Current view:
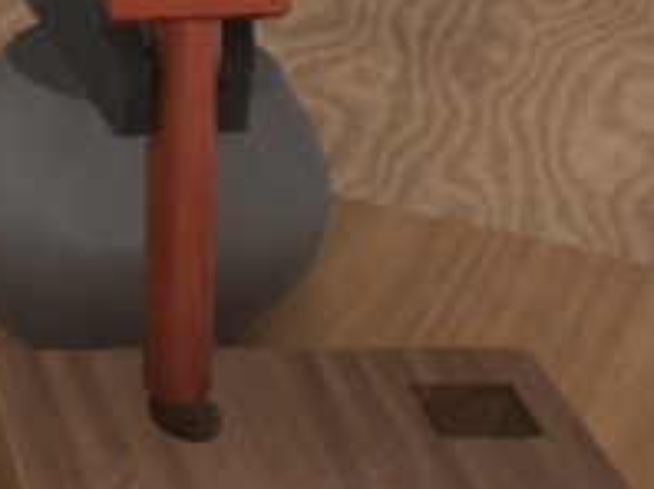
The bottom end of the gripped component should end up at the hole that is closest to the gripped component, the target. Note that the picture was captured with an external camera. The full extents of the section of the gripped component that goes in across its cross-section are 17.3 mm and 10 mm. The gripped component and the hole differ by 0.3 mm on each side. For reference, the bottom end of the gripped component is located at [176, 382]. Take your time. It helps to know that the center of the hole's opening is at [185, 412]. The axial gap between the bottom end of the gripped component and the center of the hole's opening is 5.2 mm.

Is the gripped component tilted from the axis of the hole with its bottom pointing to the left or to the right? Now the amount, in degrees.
right, 5.4 degrees

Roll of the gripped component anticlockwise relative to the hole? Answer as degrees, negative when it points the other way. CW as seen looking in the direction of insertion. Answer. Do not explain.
-2.3

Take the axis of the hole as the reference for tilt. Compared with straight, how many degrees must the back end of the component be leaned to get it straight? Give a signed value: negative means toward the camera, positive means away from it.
-6.9°

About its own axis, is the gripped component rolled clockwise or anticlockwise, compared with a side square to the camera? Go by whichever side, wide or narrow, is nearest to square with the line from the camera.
anticlockwise

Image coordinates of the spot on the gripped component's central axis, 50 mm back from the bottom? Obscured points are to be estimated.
[184, 50]

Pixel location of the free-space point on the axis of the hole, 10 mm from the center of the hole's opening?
[192, 353]

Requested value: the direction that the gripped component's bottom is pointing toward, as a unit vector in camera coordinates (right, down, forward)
[0.02, 0.91, 0.41]

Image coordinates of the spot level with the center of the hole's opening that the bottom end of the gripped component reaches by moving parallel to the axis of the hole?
[172, 413]

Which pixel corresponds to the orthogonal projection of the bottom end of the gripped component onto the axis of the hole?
[188, 381]
